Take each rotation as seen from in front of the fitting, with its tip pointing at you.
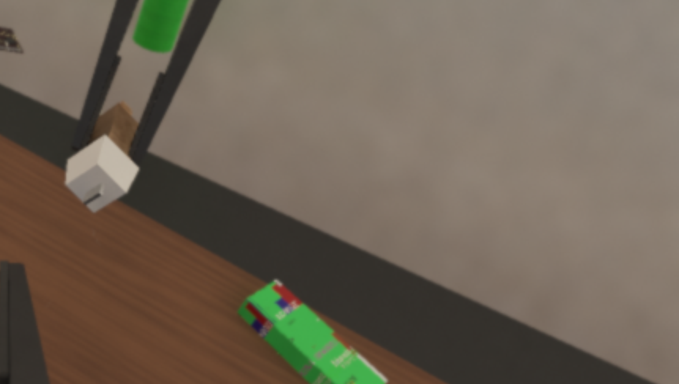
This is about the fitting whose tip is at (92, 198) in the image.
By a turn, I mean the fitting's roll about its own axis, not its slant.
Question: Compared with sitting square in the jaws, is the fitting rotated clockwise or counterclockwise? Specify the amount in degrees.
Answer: clockwise, 29°
